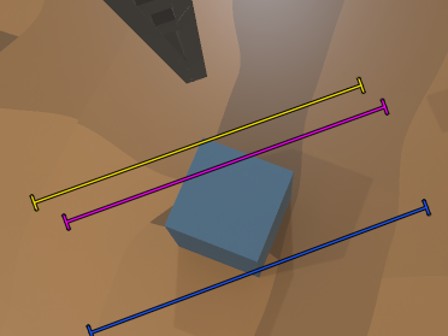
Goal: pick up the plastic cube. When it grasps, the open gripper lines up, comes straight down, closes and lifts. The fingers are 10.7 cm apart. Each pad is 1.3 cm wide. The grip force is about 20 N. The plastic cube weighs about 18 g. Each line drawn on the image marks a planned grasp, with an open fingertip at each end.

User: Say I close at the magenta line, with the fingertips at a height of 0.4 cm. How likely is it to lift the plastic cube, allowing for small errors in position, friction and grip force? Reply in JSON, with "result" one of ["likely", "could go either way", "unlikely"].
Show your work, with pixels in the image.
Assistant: Open fingertips: [66, 222] and [384, 106]
Way in: clear.
The fingers overlap it by 2.4 cm from their tips.
They meet a corner or a slope.
That's too steep for friction to hold.
Answer: {"result": "unlikely"}
